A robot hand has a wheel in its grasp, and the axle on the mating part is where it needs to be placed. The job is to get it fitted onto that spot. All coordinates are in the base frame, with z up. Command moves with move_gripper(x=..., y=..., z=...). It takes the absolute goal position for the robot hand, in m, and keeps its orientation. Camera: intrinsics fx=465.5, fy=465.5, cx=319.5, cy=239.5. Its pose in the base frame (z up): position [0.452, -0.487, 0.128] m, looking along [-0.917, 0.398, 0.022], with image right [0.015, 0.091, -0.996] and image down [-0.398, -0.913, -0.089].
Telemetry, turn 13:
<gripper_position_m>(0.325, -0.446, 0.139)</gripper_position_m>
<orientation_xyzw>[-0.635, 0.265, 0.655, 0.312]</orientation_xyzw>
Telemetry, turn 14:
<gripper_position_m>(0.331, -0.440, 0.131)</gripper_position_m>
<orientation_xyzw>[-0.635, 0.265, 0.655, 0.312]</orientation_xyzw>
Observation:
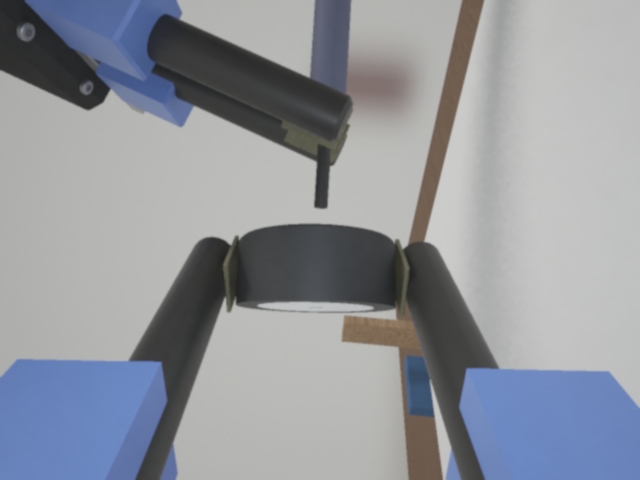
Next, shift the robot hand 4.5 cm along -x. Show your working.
Now at (0.331, -0.440, 0.131)
Move by (-0.045, 0.000, 0.000)
x: 0.331 - 0.045 = 0.286
y: -0.440 + 0.000 = -0.440
z: 0.131 + 0.000 = 0.131
Final answer: move_gripper(x=0.286, y=-0.440, z=0.131)
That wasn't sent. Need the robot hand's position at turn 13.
(0.325, -0.446, 0.139)
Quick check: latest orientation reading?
[-0.635, 0.265, 0.655, 0.312]
